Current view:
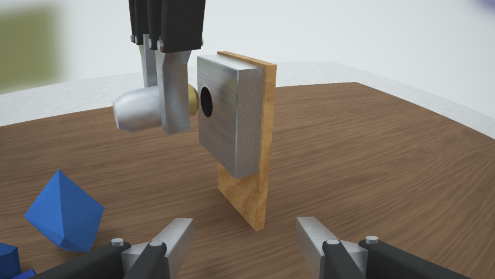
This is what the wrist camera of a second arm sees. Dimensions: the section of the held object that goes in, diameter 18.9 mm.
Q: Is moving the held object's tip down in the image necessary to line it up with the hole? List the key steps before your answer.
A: Tip at (194, 98), hole at (206, 102)
Gap along the axis ≈ 8.7 mm
Pushed straight in, it lands at (208, 96)
Its miss has a component of 5.0 px up in the image
Scale that way ≈ 1.65 px/mm
Offset = 5.0 / 1.65 = 3.0 mm
So: yes
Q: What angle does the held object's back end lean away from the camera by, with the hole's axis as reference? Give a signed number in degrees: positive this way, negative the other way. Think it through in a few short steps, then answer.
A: If it were straight, the held object would be seen about 70° from end-on
It's seen about 69° from end-on
Its back end leans 70 - 69 = 1° toward the camera, so its tip points away from the camera
So: -1
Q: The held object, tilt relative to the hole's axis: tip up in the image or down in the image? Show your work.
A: Tip at (194, 98)
30 mm back along its center line: (145, 108)
If it were straight, that would be at (144, 106)
The difference has a component of 2.4 px down in the image
At about 1.82 px/mm, that's 2.4 / 1.82 = 1.3 mm
Its back end leans asin(1.3 / 30) = 2° that way, so its tip points up in the image
So: up
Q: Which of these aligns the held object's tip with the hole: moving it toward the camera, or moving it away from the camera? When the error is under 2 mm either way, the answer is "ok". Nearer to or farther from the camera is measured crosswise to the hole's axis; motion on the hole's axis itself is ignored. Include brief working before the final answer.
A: Tip at (194, 98), hole at (206, 102)
Gap along the axis ≈ 8.7 mm
Pushed straight in, it lands at (208, 96)
Its miss has a component of 2.9 px toward the camera
Scale that way ≈ 0.62 px/mm
Offset = 2.9 / 0.62 = 4.7 mm
So: away
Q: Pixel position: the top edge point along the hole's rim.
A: (204, 86)
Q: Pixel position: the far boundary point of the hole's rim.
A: (200, 102)
